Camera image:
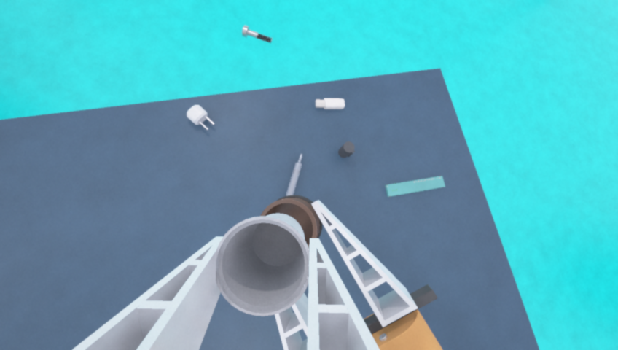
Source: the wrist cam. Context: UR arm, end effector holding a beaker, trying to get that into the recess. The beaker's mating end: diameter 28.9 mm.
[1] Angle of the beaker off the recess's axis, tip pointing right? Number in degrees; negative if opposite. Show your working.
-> Tip at [277, 240]
30 mm back along its center line: [269, 254]
If it were straight, that would be at [261, 254]
The difference has a component of 7.7 px right
At about 2.27 px/mm, that's 7.7 / 2.27 = 3.4 mm
Its tail end leans asin(3.4 / 30) = 7° that way, so its tip points left
Final answer: -7
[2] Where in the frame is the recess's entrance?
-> [286, 229]
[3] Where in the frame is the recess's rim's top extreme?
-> [286, 203]
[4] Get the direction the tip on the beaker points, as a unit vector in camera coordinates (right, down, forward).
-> [0.01, 0.03, 1.00]
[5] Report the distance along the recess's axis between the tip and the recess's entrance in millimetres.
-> Can't tell exactly when looking along the axis: roughly 12 to 30 mm. A look from the side would help.
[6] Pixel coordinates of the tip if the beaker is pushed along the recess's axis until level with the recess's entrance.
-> [286, 233]
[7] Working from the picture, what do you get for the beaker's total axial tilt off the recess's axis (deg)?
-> 7°
